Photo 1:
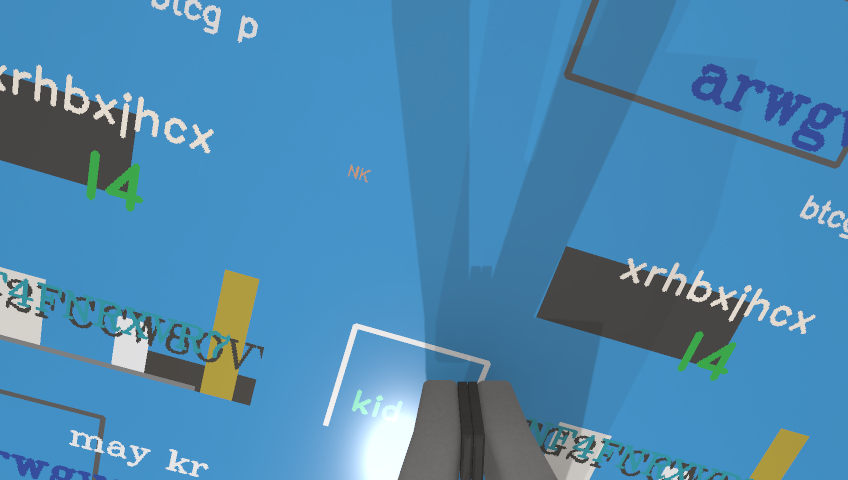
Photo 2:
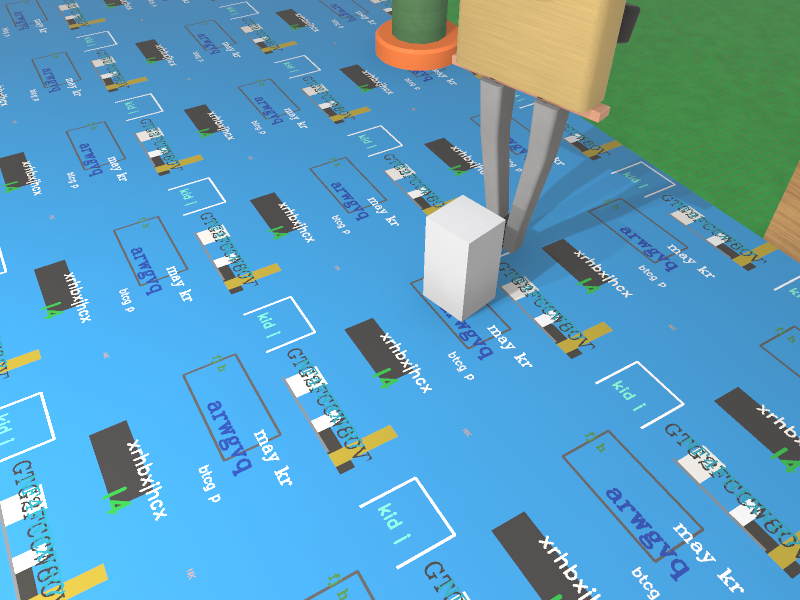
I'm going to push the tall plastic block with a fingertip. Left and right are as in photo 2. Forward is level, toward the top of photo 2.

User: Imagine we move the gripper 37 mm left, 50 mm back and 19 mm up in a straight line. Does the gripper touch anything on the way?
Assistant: Yes
